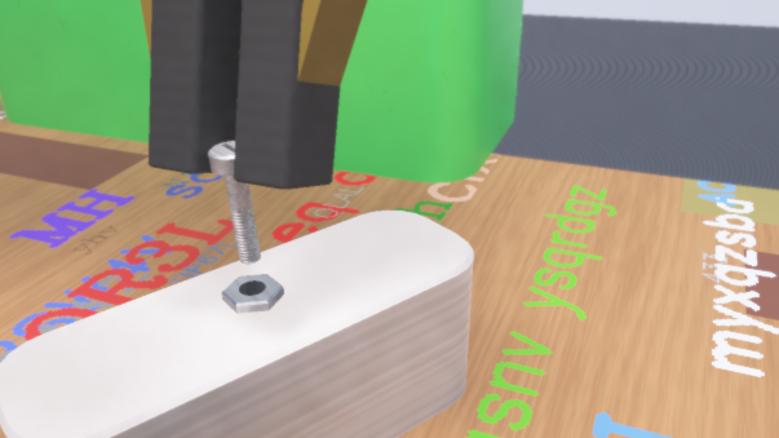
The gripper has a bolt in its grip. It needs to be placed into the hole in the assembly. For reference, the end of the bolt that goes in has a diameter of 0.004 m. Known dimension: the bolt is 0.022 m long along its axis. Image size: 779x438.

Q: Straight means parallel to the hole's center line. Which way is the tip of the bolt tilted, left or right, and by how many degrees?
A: Right, 2 degrees
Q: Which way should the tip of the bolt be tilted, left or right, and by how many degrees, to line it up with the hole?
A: Left, 2 degrees
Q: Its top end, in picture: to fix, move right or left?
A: right
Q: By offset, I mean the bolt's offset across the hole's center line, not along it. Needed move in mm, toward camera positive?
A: -1.1 mm
